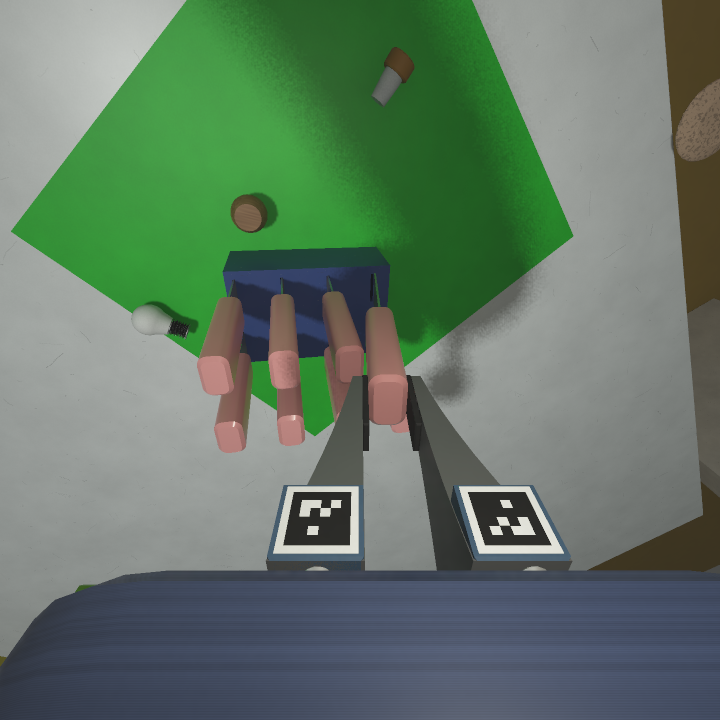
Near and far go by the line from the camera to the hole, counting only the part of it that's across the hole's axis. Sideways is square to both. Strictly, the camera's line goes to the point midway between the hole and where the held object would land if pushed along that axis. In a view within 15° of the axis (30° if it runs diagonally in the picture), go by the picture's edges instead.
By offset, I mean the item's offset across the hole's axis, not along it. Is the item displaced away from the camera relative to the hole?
No

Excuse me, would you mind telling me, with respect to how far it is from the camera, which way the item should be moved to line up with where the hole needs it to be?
Farther from the camera

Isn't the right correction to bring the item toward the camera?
No

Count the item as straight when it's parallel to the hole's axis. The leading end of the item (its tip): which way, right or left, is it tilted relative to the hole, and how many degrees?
Right, 7°

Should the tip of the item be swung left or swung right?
It should be swung left.

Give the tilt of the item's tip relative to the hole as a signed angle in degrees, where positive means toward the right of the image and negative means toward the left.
+7°

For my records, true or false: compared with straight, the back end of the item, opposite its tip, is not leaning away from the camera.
True

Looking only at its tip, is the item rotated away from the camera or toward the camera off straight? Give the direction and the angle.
Away from the camera, 9°
